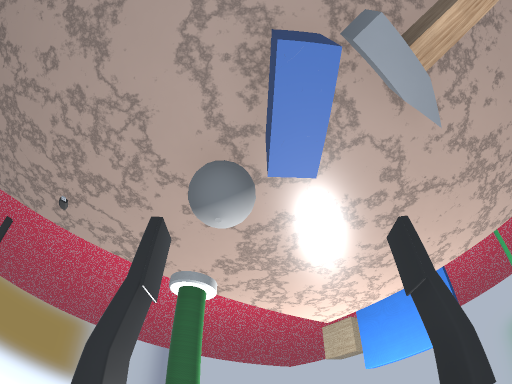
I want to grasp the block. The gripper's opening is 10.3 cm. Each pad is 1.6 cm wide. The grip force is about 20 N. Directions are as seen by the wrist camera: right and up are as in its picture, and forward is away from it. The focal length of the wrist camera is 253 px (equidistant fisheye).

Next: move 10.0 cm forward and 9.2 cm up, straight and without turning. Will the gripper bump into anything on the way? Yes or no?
No

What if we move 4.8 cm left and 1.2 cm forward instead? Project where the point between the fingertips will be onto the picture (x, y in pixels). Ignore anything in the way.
(183, 225)

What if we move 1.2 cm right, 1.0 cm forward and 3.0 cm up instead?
(307, 163)
